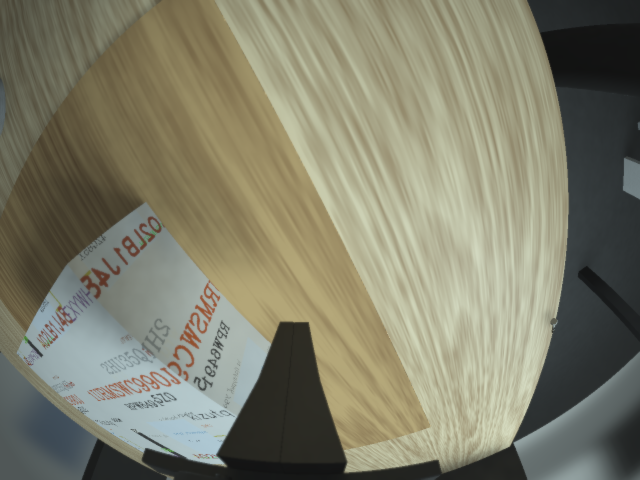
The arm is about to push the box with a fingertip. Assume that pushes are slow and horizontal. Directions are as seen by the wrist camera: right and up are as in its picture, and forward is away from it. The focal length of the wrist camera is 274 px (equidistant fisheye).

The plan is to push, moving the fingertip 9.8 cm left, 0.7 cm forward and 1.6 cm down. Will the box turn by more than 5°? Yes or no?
Yes
